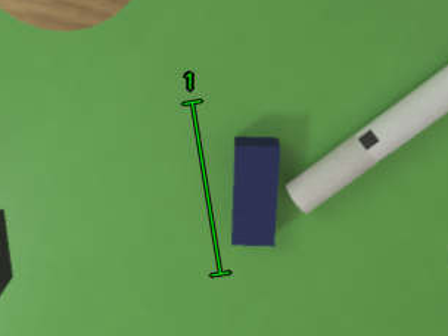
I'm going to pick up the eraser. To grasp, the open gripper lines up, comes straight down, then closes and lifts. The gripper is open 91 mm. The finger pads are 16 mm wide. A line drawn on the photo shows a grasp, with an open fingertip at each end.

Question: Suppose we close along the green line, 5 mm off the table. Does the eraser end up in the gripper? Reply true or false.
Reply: false
